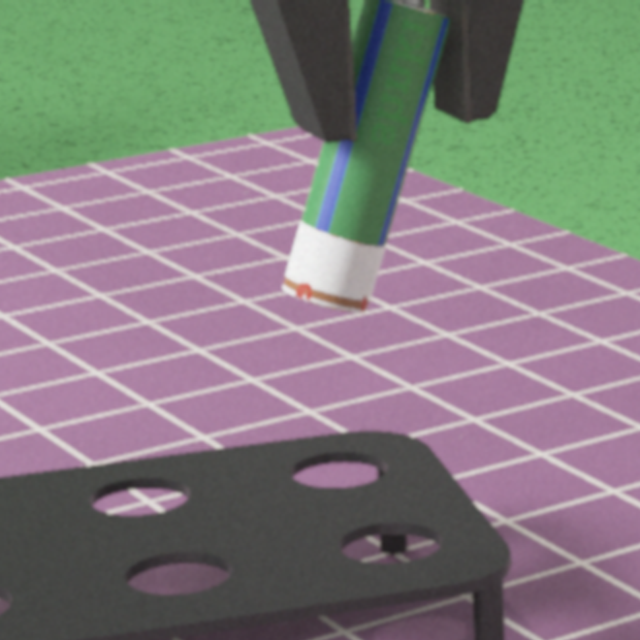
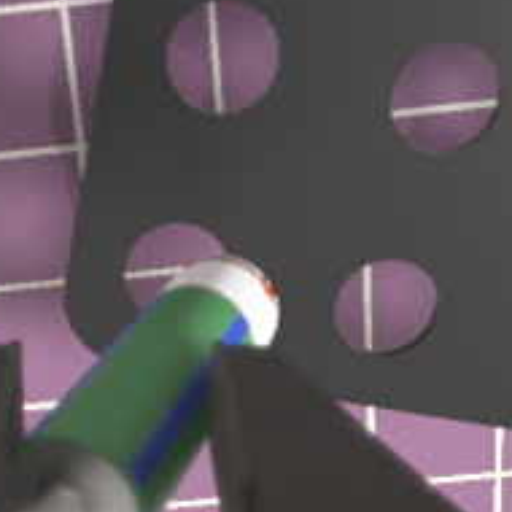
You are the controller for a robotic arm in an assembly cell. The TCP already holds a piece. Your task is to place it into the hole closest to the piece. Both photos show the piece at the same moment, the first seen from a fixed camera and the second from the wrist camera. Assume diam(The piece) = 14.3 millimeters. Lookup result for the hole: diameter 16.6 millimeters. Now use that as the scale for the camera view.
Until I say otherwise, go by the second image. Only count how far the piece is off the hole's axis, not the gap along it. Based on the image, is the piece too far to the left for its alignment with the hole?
No
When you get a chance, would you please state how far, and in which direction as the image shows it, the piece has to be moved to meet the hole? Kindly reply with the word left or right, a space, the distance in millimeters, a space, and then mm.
left 5.4 mm
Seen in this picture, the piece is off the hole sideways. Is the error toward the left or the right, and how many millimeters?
Toward the right, 5.4 mm
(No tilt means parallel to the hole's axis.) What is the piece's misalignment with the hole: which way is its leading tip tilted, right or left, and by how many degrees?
Right, 21 degrees
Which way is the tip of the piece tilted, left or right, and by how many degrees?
Right, 21 degrees
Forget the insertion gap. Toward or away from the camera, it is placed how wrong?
Too much toward the camera
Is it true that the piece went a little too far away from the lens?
No
